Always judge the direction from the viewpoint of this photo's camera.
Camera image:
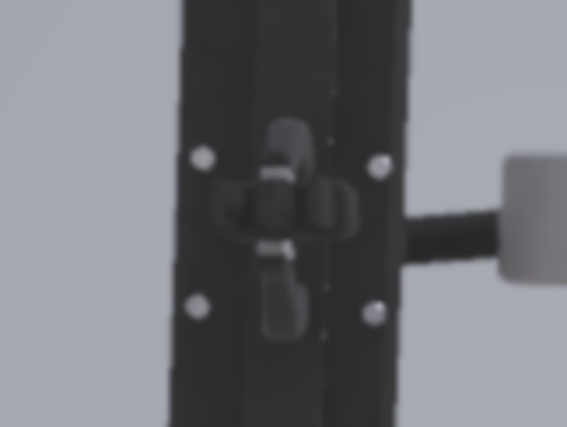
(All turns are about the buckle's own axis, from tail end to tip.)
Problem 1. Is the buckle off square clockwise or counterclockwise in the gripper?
Counterclockwise

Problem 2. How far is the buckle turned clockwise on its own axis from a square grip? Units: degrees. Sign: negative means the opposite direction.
-4
